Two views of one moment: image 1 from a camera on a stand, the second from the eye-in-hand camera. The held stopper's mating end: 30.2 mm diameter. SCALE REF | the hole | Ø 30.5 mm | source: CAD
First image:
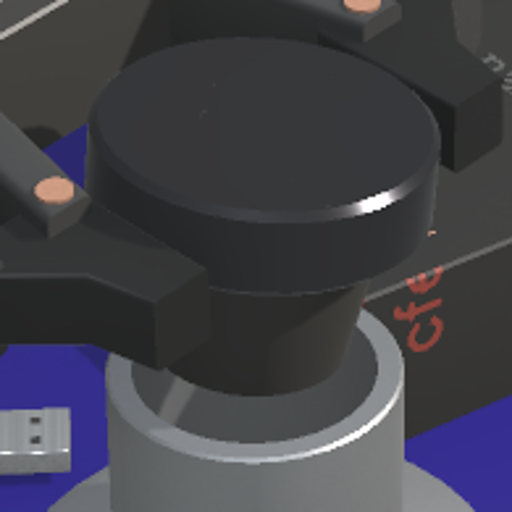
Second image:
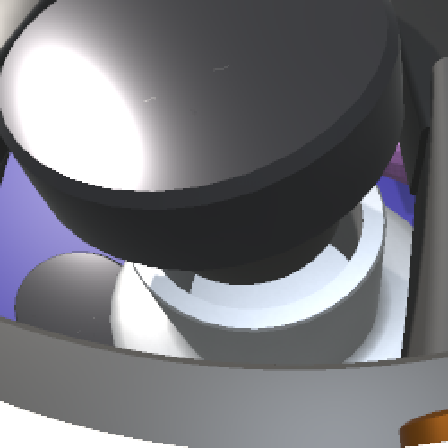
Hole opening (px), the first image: (254, 367)
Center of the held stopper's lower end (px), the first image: (247, 339)
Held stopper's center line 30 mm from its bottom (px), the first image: (265, 130)
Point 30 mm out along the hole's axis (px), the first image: (251, 166)
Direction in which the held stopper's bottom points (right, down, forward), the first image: [-0.09, 0.85, 0.51]
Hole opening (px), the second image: (252, 216)
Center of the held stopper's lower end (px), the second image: (249, 208)
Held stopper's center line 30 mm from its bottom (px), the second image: (187, 43)
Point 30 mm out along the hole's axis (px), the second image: (218, 67)
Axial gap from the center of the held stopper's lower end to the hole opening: 3.8 mm
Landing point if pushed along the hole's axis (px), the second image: (252, 222)
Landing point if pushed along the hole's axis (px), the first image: (248, 363)
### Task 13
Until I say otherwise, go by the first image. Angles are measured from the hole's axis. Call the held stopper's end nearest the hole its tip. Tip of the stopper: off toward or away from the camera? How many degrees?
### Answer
Toward, 3°
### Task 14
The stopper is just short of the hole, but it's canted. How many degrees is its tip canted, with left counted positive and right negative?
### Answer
+5°
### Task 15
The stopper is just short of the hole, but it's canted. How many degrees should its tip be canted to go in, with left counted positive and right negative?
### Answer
-5°
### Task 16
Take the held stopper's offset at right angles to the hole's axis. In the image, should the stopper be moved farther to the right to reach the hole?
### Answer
Yes
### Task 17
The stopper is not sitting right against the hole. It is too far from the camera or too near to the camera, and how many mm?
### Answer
Too far from the camera, by 0.7 mm.
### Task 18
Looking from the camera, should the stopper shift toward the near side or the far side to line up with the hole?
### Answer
Near side
